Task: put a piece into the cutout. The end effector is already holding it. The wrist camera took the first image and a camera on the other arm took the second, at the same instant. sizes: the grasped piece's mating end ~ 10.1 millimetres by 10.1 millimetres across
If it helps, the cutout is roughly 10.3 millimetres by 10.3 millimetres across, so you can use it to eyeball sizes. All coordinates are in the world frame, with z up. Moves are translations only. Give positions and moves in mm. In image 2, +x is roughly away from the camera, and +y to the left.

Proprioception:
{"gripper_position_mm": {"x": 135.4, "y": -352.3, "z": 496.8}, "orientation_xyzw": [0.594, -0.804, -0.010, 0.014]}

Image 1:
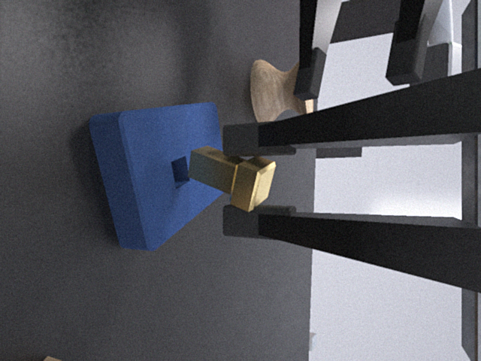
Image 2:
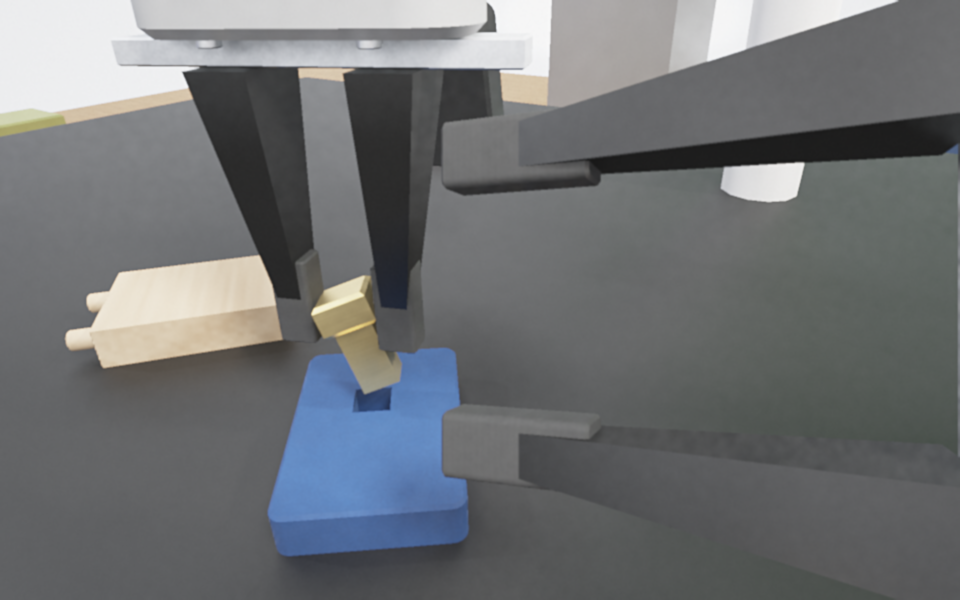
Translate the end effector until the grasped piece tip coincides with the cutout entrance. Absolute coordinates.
{"x": 136.1, "y": -348.4, "z": 489.3}
